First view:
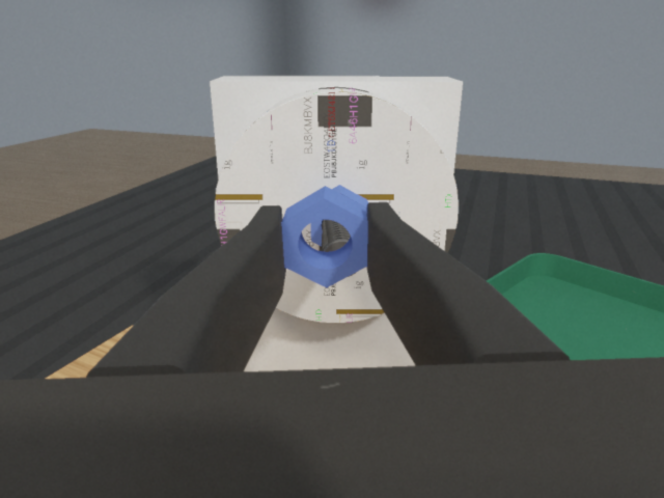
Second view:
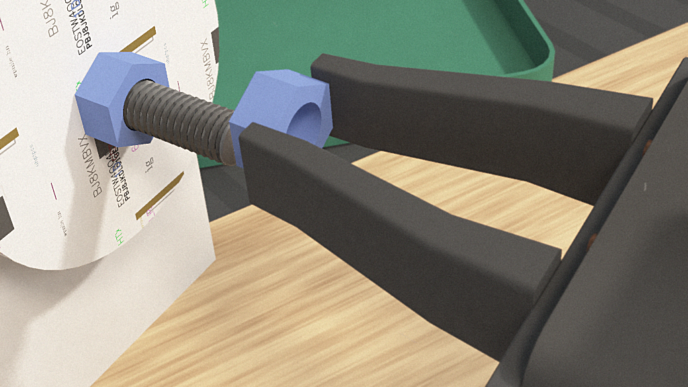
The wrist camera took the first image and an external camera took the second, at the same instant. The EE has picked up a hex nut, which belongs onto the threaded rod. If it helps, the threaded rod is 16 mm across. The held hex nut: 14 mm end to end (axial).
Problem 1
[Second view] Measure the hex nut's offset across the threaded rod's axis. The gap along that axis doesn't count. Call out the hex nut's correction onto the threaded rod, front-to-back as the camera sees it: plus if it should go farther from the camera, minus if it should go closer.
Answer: +16.5 mm

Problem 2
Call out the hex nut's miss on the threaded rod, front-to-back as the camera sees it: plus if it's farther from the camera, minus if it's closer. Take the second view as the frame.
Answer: -16.5 mm

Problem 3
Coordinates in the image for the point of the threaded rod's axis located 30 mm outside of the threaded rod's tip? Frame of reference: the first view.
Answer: (344, 298)

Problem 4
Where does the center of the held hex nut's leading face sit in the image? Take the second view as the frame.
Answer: (261, 116)

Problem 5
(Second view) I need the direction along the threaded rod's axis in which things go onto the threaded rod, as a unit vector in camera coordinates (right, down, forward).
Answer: [-0.84, -0.32, 0.43]

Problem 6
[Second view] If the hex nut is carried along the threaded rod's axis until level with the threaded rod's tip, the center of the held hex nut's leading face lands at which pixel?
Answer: (218, 101)

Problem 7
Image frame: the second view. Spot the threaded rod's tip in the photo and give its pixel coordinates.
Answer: (238, 140)

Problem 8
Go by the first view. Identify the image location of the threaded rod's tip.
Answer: (342, 259)

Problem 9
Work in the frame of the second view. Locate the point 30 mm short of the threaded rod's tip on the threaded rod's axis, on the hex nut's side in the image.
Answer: (326, 173)

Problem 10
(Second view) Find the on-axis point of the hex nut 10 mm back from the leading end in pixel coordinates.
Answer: (292, 128)

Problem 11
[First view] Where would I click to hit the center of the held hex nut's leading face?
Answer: (326, 228)

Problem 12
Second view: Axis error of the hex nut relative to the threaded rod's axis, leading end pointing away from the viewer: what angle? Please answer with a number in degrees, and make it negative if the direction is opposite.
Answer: 1

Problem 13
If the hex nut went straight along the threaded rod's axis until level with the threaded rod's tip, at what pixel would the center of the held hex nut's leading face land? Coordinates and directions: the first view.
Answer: (326, 214)
